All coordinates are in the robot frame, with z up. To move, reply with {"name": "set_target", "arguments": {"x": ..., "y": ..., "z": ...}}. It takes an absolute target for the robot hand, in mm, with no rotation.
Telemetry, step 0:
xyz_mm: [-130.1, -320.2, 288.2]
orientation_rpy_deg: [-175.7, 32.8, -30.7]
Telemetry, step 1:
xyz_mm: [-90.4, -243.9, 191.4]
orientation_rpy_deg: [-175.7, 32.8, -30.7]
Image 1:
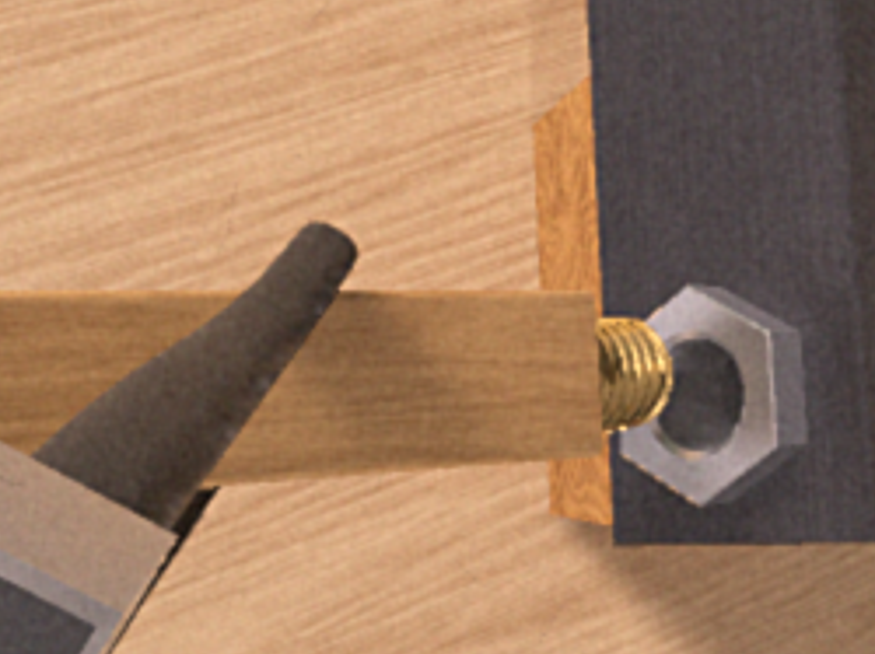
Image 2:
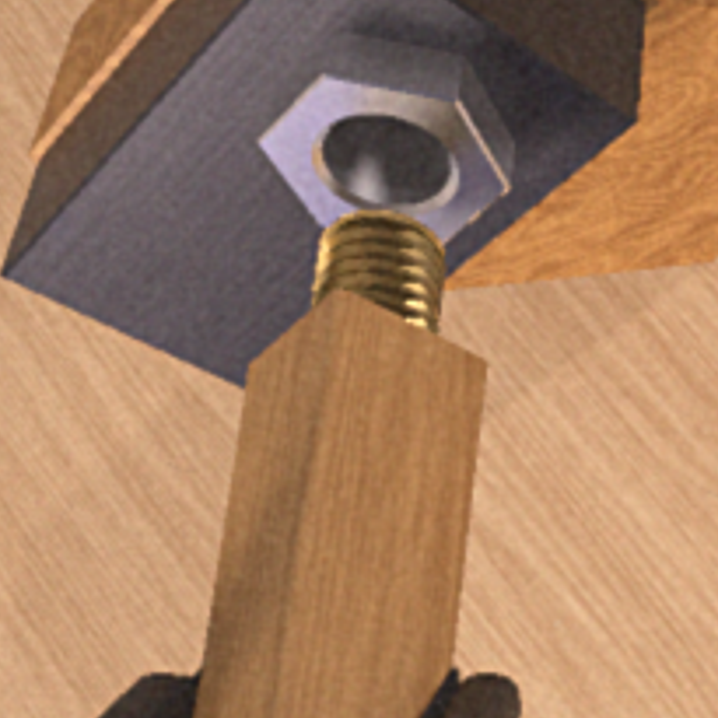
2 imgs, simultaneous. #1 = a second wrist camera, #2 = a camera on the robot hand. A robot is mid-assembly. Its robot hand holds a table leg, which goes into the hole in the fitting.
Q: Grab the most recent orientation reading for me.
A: [-175.7, 32.8, -30.7]
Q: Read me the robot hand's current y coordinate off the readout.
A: -243.9
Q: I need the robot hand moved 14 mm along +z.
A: {"name": "set_target", "arguments": {"x": -90.4, "y": -243.9, "z": 205.4}}
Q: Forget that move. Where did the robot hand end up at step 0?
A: [-130.1, -320.2, 288.2]
